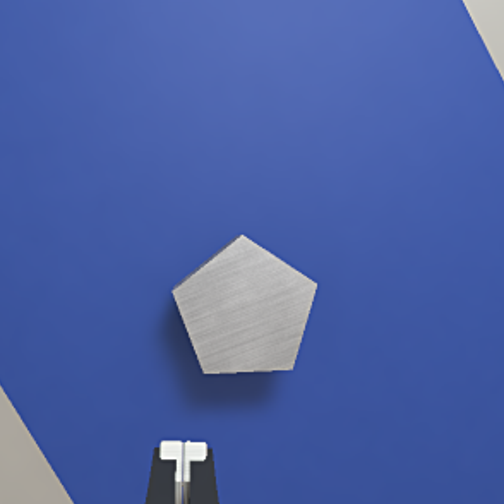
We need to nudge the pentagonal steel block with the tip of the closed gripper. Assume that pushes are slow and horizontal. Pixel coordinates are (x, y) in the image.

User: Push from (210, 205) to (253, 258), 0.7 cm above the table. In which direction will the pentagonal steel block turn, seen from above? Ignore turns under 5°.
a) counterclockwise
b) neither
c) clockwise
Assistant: c
